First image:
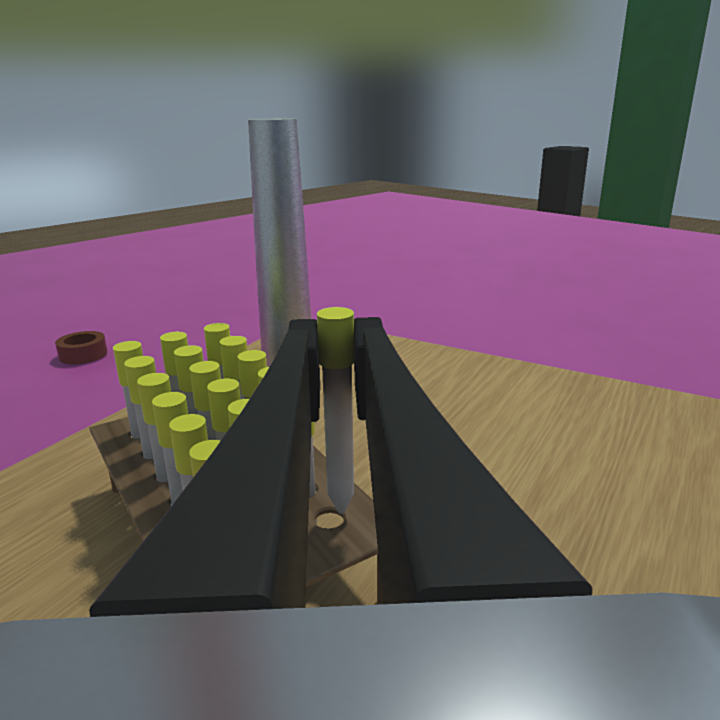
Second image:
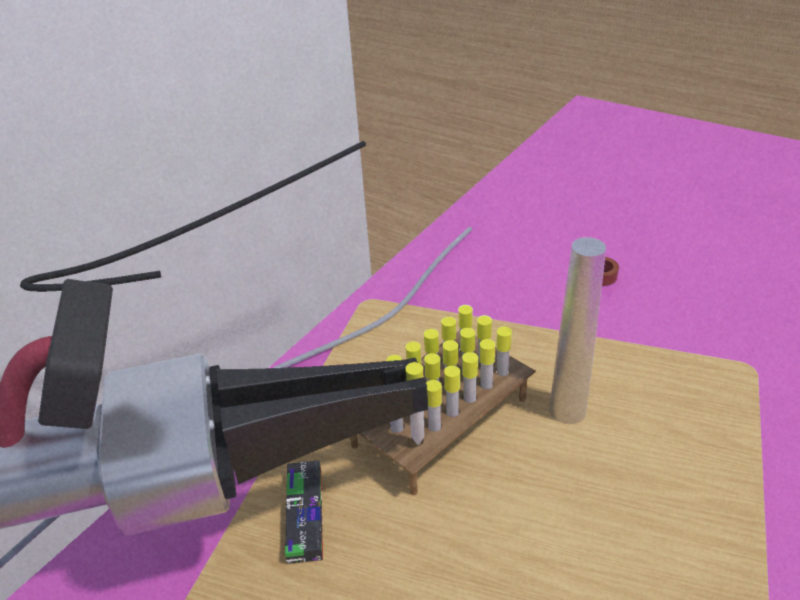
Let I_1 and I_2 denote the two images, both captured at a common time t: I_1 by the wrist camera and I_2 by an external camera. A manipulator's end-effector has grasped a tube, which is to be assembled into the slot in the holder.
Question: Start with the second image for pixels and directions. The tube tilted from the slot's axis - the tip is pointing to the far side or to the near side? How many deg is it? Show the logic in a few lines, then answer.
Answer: Tip at x=418, y=443
50 mm back along its center line: x=415, y=385
If it were straight, that would be at x=415, y=385
The difference has a component of 0.0 px to the near side
At about 1.23 px/mm, that's 0.0 / 1.23 = 0.0 mm
Its back end leans asin(0.0 / 50) = 0° that way
Answer: 0°
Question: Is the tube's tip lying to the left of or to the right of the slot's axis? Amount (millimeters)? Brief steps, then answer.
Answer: Tip at x=418, y=443, slot at x=415, y=440
Gap along the axis ≈ 1.4 mm
Pushed straight in, it lands at x=418, y=444
Its miss has a component of 2.2 px right
Scale that way ≈ 1.61 px/mm
Offset = 2.2 / 1.61 = 1.4 mm
Answer: right, 1.4 mm
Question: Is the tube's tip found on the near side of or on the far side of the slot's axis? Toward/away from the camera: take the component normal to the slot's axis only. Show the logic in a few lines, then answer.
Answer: The second image: tip at x=418, y=443, slot at x=415, y=440
The first image: tip at x=341, y=511, slot at x=329, y=517
Let g be the gap along the axis, d the offset away from the second image's camera, and s the offset to the right in the second image
s ≈ 1.4 mm
In the second image it looks -1.8 mm out along the axis: 0.66 g + 0.75 d = -1.8
In the first image it looks 3.8 mm across the axis (right is positive): -0.97 d + 0.25 s = 3.8
Solving: g = 1.3 mm, d = -3.6 mm
Answer: near side
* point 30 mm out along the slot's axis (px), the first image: x=325, y=431
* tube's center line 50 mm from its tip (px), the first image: x=336, y=361
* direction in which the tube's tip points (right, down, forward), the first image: [0.02, 0.92, 0.40]
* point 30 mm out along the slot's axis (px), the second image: x=414, y=407
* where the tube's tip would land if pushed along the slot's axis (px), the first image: x=341, y=515
